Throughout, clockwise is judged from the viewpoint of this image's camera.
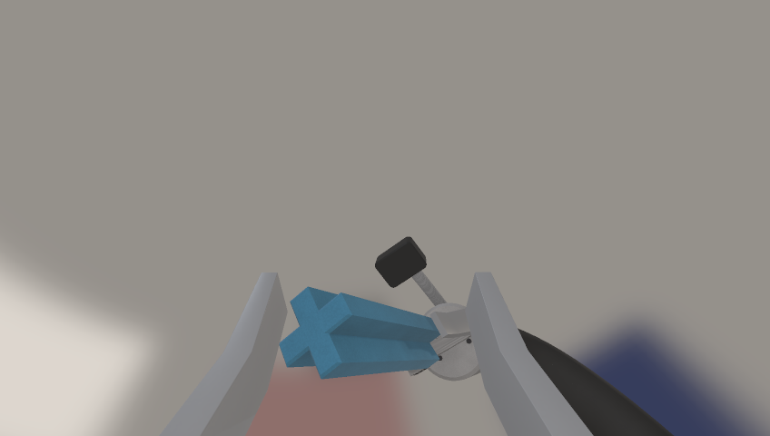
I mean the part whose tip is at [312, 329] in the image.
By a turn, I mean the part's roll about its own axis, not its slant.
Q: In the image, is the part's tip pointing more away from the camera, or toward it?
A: toward
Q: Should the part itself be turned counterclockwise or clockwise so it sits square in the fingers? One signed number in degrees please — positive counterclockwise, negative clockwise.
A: -5
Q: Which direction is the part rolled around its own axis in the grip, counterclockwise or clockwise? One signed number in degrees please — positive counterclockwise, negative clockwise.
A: 5
